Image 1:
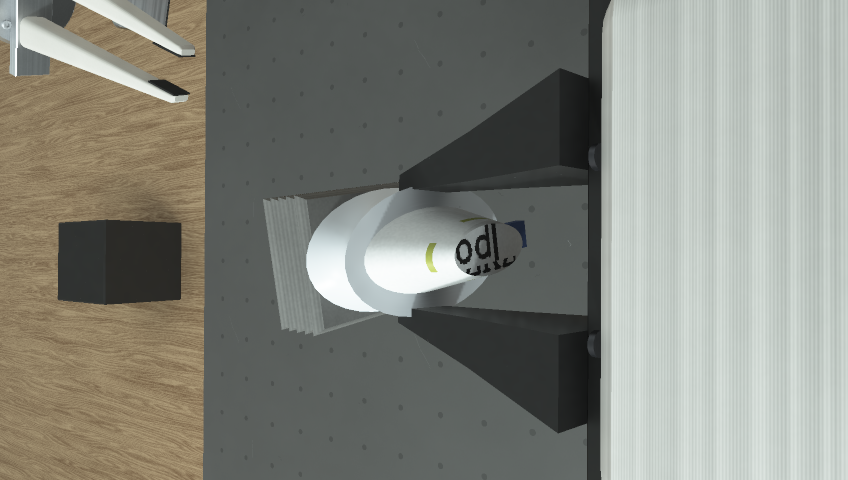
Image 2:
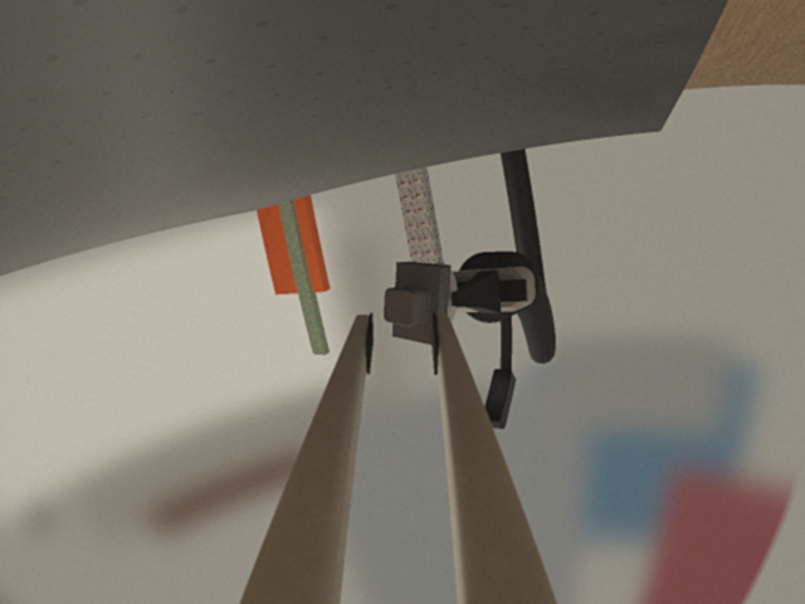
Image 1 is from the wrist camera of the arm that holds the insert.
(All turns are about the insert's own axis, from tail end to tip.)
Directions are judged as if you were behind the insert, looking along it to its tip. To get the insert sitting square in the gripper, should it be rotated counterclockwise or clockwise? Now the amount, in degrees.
clockwise, 9.9°

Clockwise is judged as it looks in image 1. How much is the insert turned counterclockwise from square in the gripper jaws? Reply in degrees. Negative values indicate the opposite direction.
9.9

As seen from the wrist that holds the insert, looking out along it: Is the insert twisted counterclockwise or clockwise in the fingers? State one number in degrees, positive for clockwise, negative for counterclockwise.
-9.9
